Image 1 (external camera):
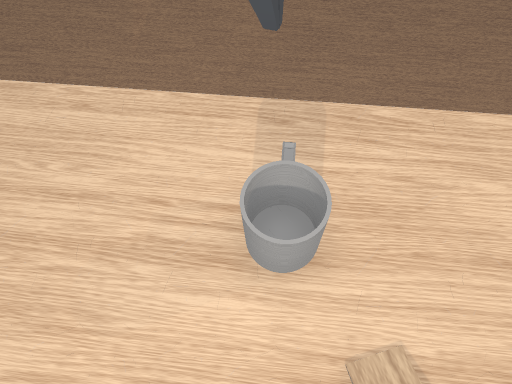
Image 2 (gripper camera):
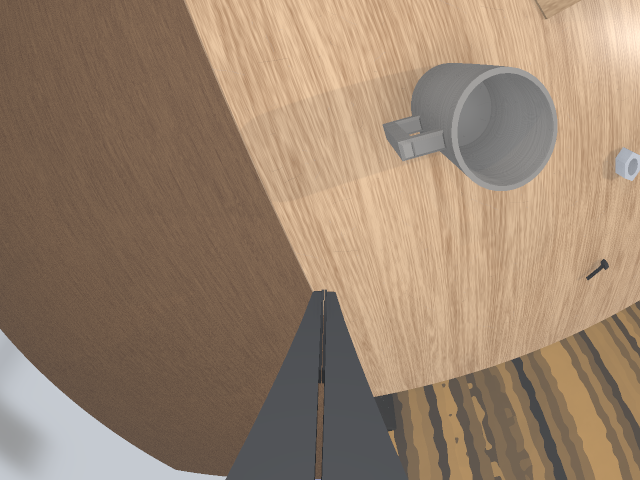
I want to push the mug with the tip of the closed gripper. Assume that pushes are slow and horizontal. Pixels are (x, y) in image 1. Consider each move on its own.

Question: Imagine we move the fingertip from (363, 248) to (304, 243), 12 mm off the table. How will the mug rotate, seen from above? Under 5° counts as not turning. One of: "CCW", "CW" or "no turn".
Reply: CW

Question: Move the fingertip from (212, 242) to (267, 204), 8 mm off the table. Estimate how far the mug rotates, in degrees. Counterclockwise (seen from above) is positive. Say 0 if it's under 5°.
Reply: -29

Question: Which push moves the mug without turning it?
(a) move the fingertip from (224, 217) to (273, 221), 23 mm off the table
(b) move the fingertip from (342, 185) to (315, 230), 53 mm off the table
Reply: (a)
